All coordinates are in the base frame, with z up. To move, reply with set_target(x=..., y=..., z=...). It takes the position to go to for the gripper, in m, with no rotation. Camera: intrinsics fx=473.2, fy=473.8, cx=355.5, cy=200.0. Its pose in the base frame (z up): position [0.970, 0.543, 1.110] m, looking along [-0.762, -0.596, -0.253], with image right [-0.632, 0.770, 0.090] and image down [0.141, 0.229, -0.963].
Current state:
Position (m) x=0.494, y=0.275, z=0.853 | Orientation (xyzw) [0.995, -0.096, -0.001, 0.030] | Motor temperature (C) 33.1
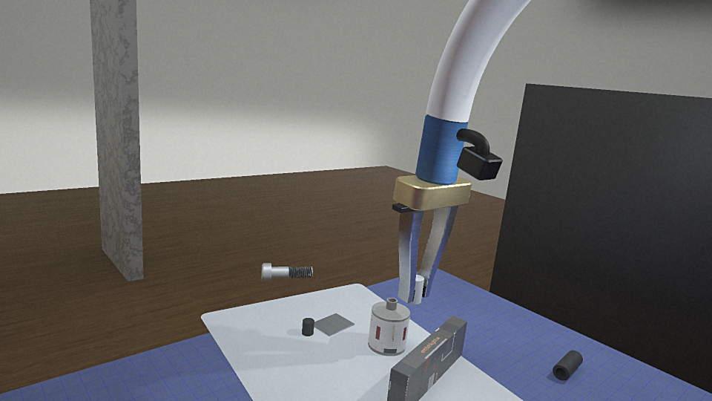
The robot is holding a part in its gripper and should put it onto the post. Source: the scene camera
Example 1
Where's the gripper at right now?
x=0.494, y=0.275, z=0.853
